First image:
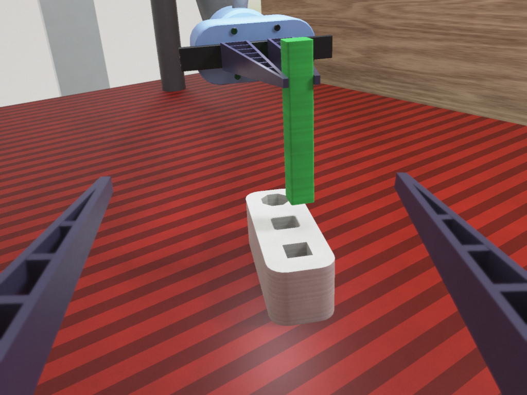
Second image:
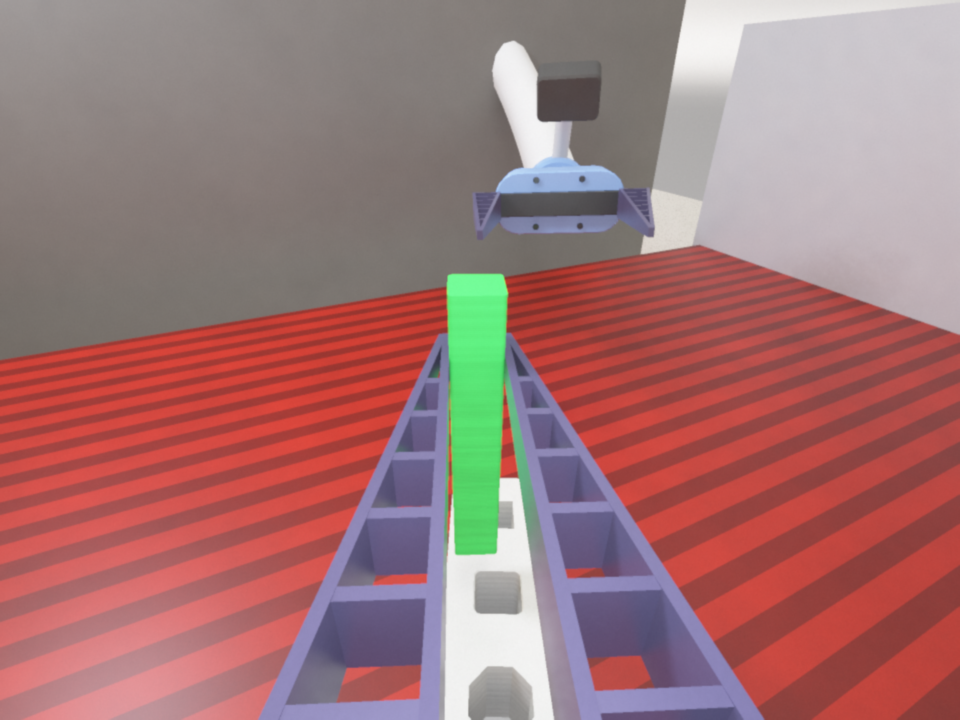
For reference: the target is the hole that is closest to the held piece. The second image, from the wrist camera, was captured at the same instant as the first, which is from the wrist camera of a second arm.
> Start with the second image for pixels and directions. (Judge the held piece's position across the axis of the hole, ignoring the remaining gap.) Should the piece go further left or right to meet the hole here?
right
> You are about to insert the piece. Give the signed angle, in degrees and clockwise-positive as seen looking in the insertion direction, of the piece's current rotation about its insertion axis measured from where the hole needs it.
-3°
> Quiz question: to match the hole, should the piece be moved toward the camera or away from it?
Toward it
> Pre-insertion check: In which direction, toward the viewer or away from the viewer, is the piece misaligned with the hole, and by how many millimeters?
Away from the viewer, 7.6 mm
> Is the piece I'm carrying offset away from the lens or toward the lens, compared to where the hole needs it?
It's offset away from the lens.
